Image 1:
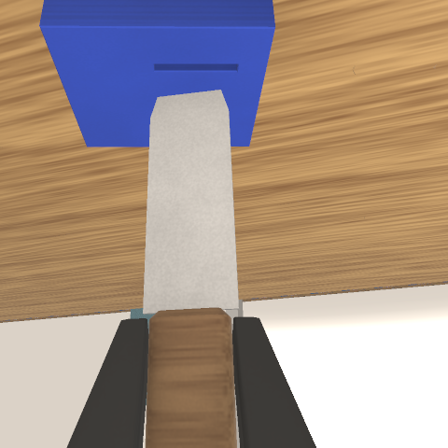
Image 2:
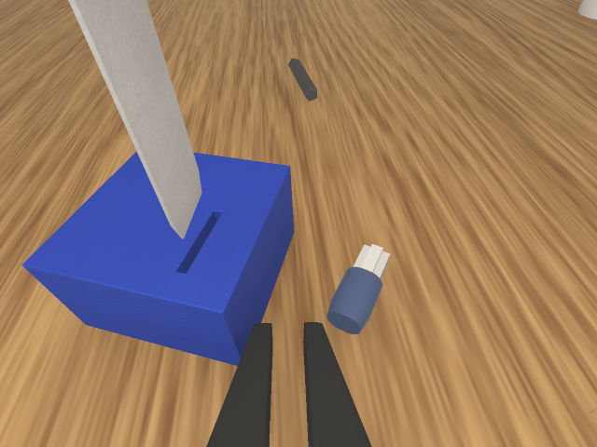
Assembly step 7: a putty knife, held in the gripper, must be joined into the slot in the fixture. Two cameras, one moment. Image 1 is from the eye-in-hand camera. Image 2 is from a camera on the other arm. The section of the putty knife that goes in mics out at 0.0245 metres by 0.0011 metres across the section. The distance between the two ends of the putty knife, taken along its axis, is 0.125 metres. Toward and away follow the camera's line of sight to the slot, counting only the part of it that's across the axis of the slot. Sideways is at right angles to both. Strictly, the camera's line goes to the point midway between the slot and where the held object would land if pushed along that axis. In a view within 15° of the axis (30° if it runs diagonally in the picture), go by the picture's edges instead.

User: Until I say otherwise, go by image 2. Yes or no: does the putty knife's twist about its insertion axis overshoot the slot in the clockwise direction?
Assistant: No
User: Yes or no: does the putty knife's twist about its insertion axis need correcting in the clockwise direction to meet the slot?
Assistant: Yes
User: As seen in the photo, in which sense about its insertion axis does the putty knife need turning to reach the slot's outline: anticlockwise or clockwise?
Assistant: clockwise
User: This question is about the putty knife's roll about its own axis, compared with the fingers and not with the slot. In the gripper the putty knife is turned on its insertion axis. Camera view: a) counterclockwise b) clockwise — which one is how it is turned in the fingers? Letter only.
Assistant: a
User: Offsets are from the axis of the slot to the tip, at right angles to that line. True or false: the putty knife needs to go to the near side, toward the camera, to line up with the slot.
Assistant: True
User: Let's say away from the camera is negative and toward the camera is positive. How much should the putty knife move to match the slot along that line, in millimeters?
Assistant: +2.6 mm
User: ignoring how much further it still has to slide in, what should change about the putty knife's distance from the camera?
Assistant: make it closer
